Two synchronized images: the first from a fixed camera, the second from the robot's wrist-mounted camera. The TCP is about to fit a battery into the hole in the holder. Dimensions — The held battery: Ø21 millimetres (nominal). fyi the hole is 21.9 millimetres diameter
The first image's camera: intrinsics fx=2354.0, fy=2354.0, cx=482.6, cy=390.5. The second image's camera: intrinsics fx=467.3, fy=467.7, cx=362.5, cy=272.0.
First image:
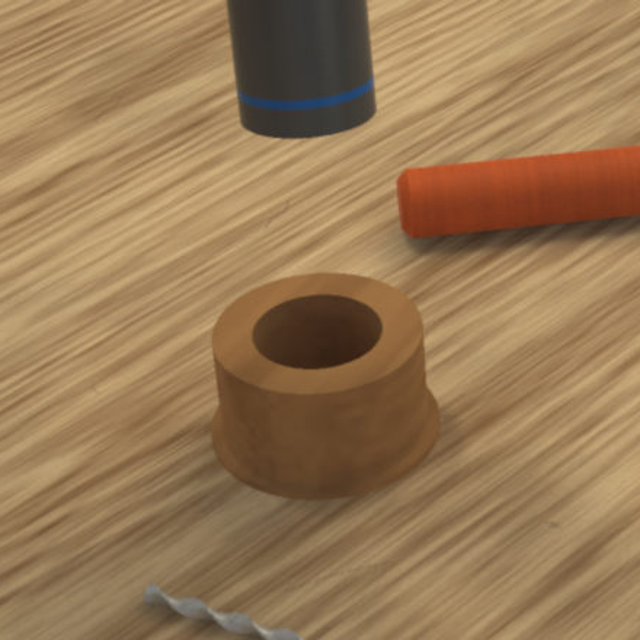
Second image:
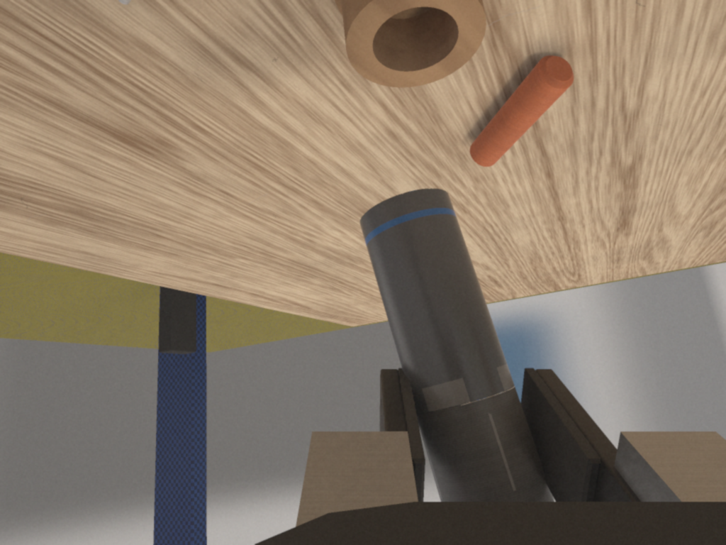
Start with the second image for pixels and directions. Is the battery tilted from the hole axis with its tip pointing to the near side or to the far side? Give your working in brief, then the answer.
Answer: If it were straight, the battery would be seen about 67° from end-on
It's seen about 71° from end-on
Its rear end leans 71 - 67 = 4° to the far side, so its tip points to the near side
Answer: Near side
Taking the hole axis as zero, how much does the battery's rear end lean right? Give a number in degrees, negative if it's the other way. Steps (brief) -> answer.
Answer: Tip at (403, 209)
50 mm back along its center line: (474, 433)
If it were straight, that would be at (432, 442)
The difference has a component of 42.9 px right
At about 5.06 px/mm, that's 42.9 / 5.06 = 8.5 mm
Its rear end leans asin(8.5 / 50) = 10° that way, so its tip points left
Answer: 10
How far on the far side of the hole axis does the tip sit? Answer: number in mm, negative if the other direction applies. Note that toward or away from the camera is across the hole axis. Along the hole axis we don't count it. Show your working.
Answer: The second image: tip at (403, 209), hole at (415, 42)
The first image: tip at (308, 116), hole at (317, 331)
Let g be the gap along the axis, d the offset away from the second image's camera, and s the offset to the right in the second image
s ≈ -8.1 mm
In the second image it looks 33.0 mm out along the axis: 0.76 g + 0.65 d + 0.03 s = 33.0
In the first image it looks 1.6 mm across the axis (right is positive): 0.91 d - 0.42 s = 1.6
Solving: g = 45.4 mm, d = -2.0 mm
Answer: -2.0
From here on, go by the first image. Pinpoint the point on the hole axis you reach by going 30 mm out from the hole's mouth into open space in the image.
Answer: (303, 177)
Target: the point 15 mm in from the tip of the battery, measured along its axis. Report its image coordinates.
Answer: (298, 22)
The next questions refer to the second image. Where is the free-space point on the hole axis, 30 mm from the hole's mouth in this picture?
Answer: (430, 146)
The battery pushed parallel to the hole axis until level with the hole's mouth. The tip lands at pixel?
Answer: (382, 43)
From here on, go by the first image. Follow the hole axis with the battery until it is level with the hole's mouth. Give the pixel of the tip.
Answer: (329, 358)
